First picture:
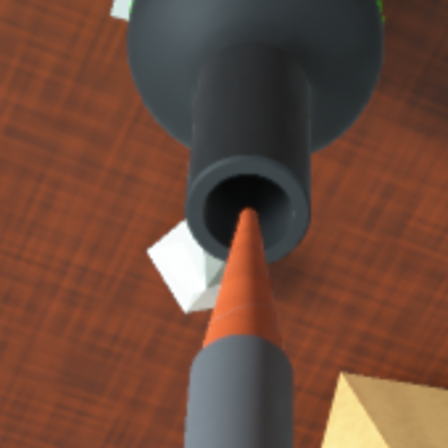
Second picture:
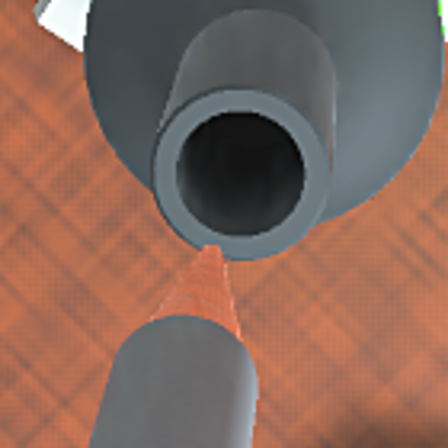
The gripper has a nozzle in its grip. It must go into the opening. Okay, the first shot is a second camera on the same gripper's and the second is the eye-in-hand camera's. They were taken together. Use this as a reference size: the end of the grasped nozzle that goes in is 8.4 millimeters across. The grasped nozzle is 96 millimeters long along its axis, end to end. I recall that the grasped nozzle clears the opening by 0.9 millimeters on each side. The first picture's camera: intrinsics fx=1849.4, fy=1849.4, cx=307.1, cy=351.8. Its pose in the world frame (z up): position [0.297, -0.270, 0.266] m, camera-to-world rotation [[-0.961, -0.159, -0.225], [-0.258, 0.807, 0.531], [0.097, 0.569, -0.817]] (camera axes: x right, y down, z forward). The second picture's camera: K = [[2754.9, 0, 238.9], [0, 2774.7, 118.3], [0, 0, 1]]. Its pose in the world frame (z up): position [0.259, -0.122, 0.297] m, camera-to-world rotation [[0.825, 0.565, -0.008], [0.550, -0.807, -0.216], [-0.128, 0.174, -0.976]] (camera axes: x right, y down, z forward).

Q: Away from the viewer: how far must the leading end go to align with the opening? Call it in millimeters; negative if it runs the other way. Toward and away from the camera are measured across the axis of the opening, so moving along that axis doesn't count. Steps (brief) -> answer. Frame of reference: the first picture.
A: The first picture: leading end at (249, 215), opening at (248, 213)
The second picture: leading end at (211, 254), opening at (240, 174)
Let g be the gap along the axis, d the offset away from the first picture's camera, and s the offset to the right in the first picture
s ≈ 0.1 mm
In the first picture it looks 0.2 mm out along the axis: 0.49 g + 0.87 d = 0.2
In the second picture it looks 6.3 mm out along the axis: 0.25 g - 0.95 d - 0.18 s = 6.3
Solving: g = 8.3 mm, d = -4.5 mm
Final answer: 4.5
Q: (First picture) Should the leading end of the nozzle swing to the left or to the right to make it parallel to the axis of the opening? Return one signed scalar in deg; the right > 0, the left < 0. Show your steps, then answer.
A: Leading end at (249, 215)
30 mm back along its center line: (242, 374)
If it were straight, that would be at (242, 374)
The difference has a component of 0.0 px to the right
At about 10.8 px/mm, that's 0.0 / 10.8 = 0.0 mm
Its tail end leans asin(0.0 / 30) = 0° that way
Final answer: 0
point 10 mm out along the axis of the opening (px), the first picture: (245, 259)
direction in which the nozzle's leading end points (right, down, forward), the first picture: [0.00, -0.55, 0.83]
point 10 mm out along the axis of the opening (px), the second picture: (233, 207)
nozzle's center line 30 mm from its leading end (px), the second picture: (183, 383)
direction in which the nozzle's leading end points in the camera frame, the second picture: [0.05, -0.23, 0.97]
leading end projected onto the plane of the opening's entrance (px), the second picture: (217, 225)
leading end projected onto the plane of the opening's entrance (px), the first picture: (250, 178)
